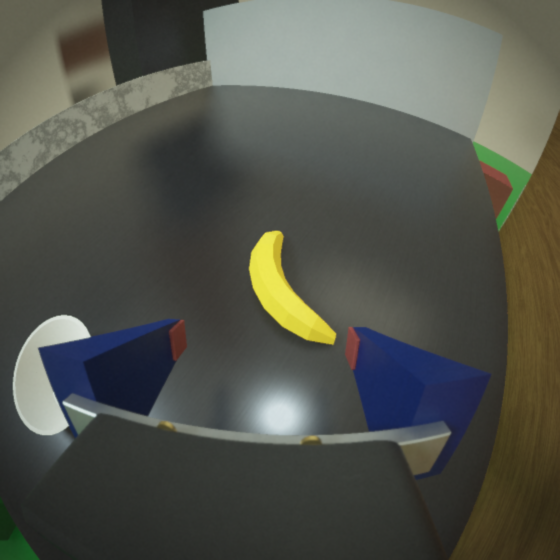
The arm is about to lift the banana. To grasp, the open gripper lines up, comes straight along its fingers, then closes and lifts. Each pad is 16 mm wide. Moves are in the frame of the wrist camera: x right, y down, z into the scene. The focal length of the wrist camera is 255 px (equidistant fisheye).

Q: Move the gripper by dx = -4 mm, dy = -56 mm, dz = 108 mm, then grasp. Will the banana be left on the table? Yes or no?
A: No

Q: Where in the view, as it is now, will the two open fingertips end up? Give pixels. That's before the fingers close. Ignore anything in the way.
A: (222, 251) and (312, 253)

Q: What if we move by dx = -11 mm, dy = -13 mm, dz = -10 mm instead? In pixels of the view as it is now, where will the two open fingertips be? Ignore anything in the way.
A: (158, 311) and (330, 320)

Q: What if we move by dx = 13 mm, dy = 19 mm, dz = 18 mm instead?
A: (218, 359) and (358, 363)

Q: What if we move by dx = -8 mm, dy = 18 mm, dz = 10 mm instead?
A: (180, 358) and (326, 367)

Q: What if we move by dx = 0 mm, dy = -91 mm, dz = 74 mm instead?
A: (219, 205) and (322, 207)
